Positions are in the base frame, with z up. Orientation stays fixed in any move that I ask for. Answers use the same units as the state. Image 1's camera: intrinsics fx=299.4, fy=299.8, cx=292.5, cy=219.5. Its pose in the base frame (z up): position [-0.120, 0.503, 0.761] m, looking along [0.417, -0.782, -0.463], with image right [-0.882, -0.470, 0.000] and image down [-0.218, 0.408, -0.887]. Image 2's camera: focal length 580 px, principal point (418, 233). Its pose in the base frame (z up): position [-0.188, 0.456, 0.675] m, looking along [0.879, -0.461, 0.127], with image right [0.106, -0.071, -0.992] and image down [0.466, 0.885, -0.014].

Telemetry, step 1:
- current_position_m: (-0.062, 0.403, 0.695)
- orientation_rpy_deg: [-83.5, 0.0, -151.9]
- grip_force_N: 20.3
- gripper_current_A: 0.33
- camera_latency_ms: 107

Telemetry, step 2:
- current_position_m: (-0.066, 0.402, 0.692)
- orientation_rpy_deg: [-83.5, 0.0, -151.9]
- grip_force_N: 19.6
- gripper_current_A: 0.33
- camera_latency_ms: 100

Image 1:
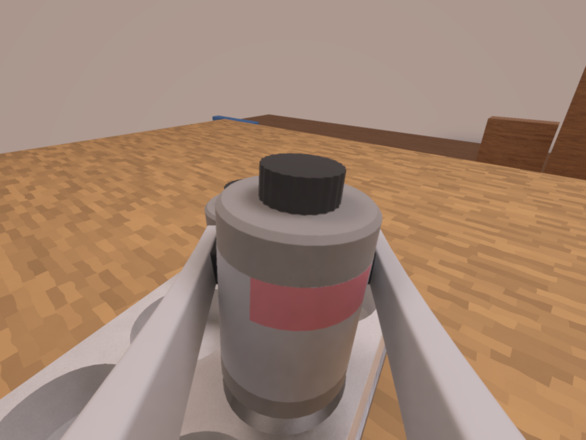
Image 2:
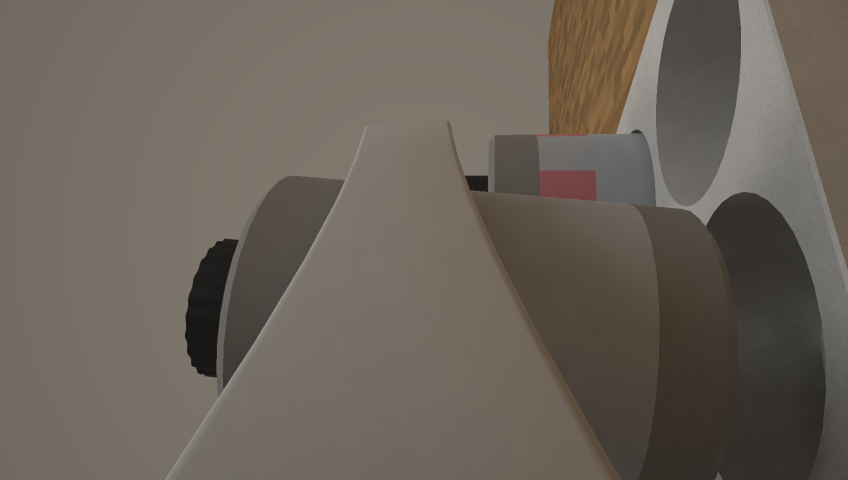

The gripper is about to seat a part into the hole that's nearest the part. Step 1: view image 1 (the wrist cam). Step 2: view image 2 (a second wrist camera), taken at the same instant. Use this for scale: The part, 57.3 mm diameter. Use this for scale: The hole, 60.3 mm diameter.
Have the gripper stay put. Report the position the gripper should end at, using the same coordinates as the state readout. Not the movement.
(-0.066, 0.402, 0.692)
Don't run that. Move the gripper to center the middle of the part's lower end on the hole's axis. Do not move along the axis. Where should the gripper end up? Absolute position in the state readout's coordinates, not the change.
(-0.064, 0.399, 0.692)
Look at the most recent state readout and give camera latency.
100 ms
